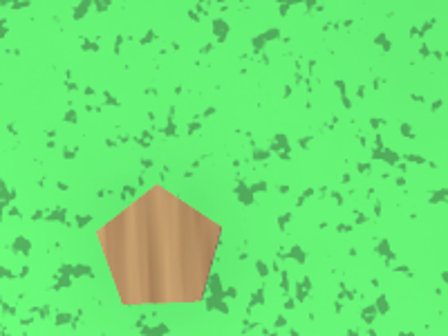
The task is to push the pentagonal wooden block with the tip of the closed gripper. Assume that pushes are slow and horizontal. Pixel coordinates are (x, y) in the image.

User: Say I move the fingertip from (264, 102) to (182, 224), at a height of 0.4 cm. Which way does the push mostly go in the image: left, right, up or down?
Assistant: down

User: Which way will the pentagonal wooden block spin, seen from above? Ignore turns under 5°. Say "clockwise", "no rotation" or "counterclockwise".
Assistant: no rotation
